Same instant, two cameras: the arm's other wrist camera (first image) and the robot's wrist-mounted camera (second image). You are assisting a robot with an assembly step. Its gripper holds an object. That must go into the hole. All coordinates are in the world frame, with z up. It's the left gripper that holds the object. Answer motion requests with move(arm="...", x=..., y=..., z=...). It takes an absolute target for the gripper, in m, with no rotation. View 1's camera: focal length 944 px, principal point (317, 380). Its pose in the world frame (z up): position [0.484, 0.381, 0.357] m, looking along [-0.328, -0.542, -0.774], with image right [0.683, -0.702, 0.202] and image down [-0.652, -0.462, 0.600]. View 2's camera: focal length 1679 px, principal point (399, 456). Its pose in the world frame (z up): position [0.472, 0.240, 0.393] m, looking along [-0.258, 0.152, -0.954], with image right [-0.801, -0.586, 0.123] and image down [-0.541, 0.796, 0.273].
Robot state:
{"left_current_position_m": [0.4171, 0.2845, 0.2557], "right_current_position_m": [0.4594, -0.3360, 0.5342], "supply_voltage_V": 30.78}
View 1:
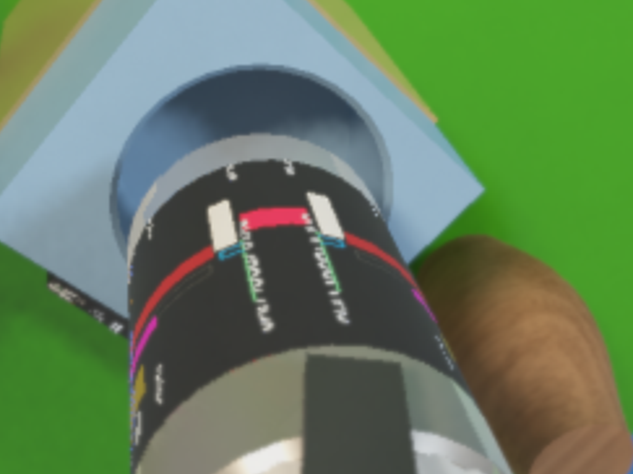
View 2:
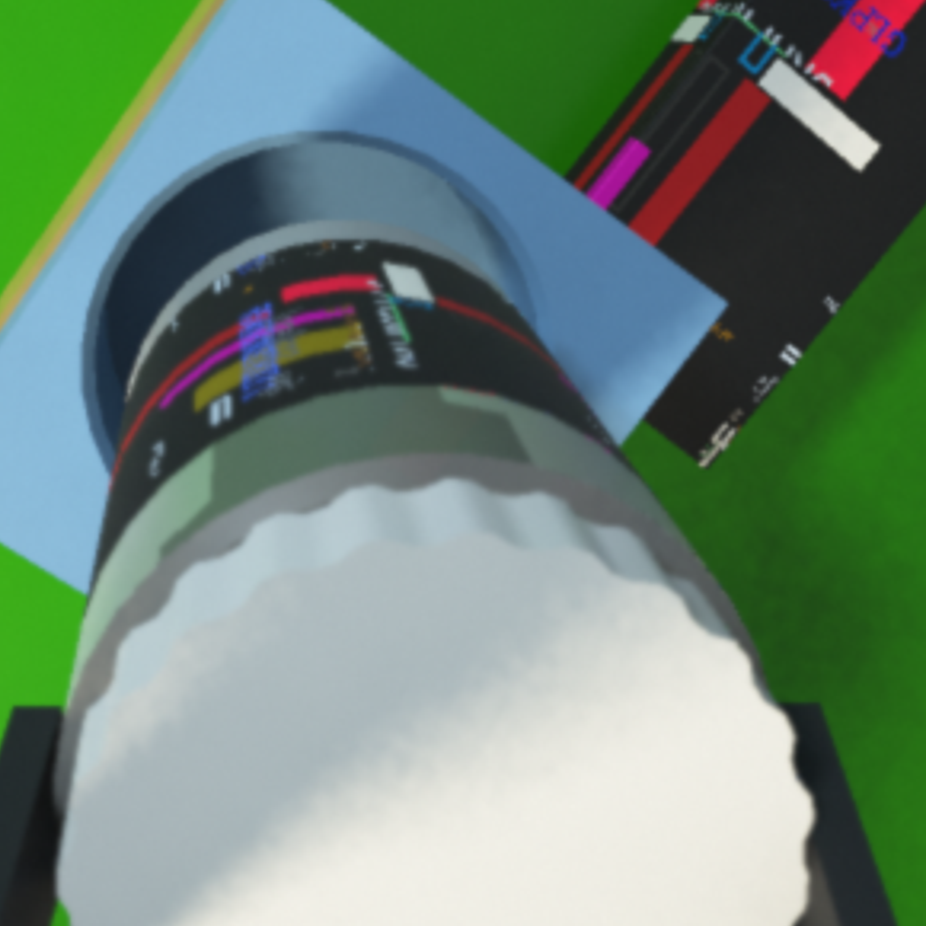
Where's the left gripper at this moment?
[0.4171, 0.2845, 0.2557]
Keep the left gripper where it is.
move(arm="left", x=0.4171, y=0.2845, z=0.2557)
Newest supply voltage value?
30.78 V
